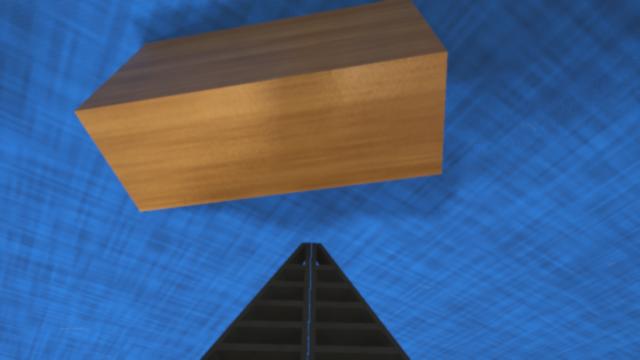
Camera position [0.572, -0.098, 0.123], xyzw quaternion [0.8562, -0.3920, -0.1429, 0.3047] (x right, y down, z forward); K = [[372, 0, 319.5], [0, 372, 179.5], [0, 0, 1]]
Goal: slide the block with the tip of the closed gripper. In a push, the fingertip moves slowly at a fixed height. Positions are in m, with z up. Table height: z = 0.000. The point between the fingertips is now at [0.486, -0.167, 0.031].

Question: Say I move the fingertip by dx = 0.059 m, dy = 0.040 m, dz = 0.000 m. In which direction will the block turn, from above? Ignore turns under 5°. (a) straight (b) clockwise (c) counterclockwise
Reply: c
